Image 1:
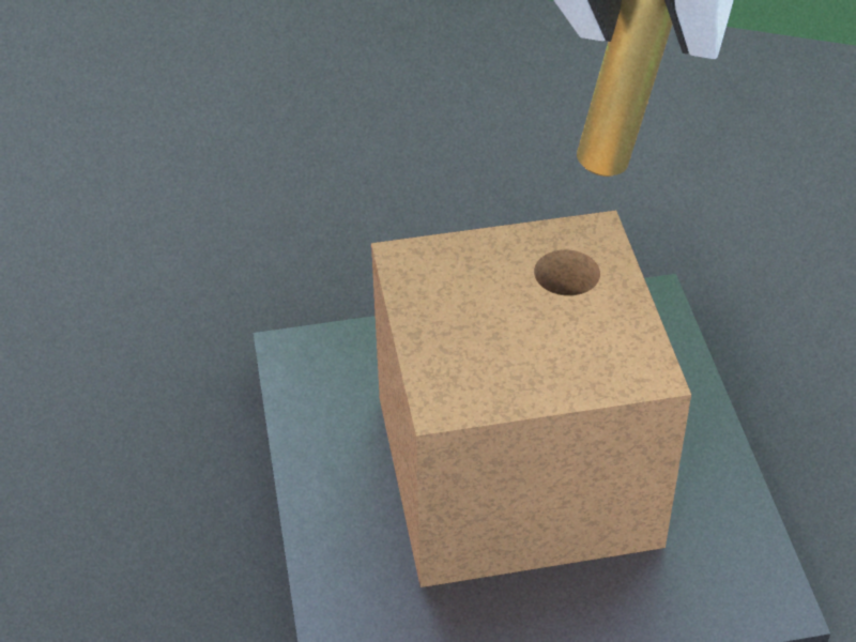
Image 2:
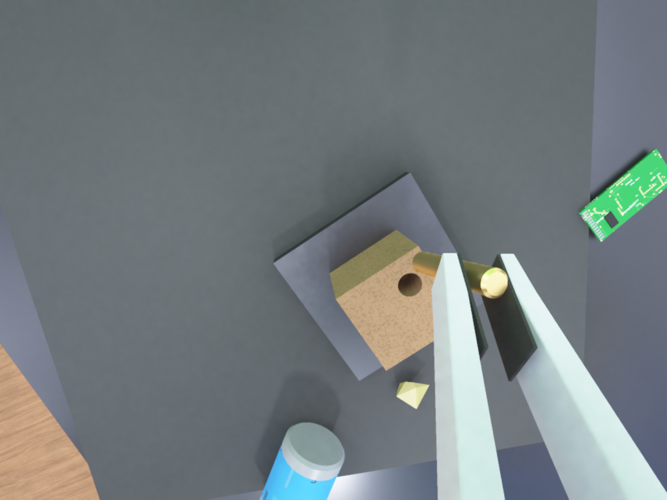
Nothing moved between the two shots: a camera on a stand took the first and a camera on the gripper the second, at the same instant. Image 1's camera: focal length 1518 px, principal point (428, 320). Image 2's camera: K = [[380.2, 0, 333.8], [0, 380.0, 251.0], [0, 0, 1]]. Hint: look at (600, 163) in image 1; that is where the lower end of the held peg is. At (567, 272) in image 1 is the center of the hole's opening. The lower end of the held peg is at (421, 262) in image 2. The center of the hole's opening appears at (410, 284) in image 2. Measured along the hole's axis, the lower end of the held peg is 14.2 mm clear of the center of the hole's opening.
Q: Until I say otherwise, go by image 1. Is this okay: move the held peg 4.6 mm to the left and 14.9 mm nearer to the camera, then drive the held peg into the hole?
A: Not yet. Swing the held peg's back end 10 degrees to the left and 5 degrees nearer to the camera, pivoting on its tip. Then make that move, and guide it straight in.
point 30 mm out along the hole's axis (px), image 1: (576, 146)
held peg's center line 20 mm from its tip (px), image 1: (628, 73)
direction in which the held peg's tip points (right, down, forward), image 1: [-0.16, 0.73, 0.66]
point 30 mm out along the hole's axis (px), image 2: (429, 307)
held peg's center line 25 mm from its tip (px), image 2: (449, 270)
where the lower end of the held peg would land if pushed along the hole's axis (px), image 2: (412, 254)
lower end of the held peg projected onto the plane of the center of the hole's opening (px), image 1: (595, 220)
